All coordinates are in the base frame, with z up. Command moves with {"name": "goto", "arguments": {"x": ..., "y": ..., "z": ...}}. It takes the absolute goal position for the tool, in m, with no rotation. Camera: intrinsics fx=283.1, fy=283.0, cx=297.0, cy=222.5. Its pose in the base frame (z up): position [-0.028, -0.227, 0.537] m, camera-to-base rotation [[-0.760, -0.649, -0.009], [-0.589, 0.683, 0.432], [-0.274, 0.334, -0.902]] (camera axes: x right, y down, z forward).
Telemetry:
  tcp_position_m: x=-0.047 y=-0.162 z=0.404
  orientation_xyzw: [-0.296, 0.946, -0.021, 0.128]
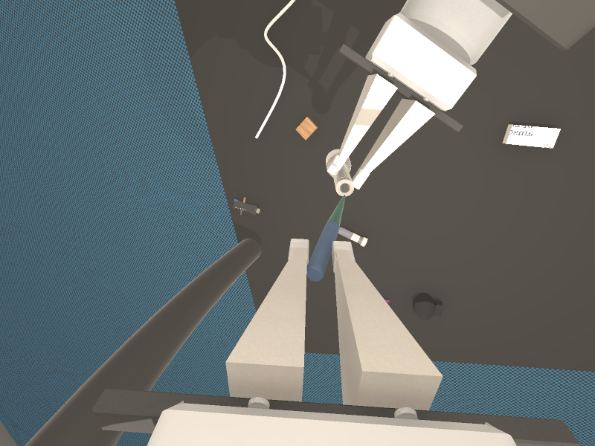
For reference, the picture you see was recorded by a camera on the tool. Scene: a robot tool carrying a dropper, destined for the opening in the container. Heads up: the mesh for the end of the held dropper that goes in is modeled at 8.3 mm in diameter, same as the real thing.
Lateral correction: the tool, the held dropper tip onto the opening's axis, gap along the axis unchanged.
{"name": "goto", "arguments": {"x": -0.052, "y": -0.161, "z": 0.403}}
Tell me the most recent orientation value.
[-0.296, 0.946, -0.021, 0.128]
